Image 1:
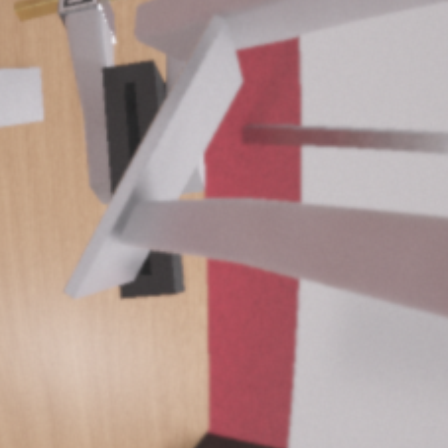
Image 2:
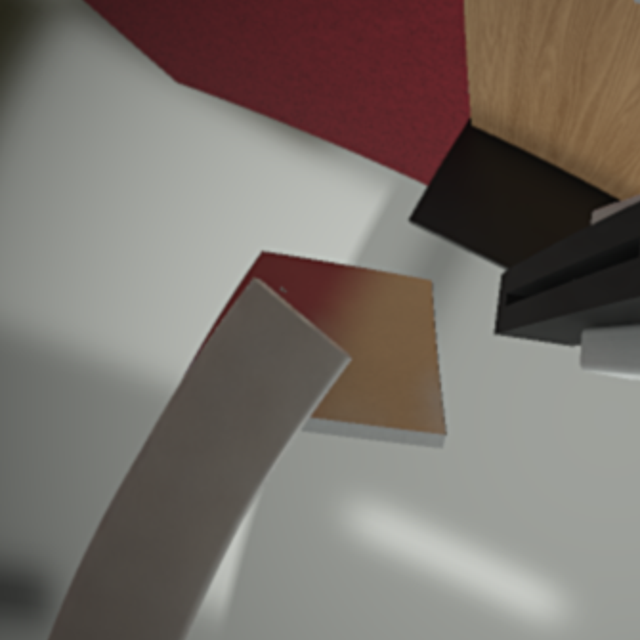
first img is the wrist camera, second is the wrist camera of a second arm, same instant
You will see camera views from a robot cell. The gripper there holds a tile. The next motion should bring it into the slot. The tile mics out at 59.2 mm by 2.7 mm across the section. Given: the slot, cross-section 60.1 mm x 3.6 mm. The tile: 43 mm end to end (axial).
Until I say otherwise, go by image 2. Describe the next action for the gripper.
Tilt the tile's tail end 2° down in the image and 4° closer to the camera, pivoting on its leading end. Roll it 35° counterclockwise, as seen from its tail end. Shift the tile 17 mm up in the image and 3 mm closer to the camera. Then slide it straight in.
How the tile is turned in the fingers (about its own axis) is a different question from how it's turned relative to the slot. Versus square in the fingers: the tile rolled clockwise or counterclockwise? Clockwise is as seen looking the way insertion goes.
clockwise
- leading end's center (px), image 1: (183, 178)
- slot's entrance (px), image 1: (136, 175)
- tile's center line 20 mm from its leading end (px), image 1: (168, 169)
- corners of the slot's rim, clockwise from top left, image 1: (123, 83), (134, 81), (151, 274), (139, 275)
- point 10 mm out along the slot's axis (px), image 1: (129, 170)
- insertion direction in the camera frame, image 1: [0.18, 0.04, 0.98]
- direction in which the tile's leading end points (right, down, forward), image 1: [0.22, -0.02, 0.98]
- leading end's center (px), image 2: (435, 345)
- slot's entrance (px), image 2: (556, 278)
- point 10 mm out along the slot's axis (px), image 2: (511, 269)
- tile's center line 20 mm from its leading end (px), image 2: (336, 329)
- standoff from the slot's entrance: 22 mm
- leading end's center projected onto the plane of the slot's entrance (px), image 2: (535, 358)
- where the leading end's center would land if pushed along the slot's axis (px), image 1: (192, 190)
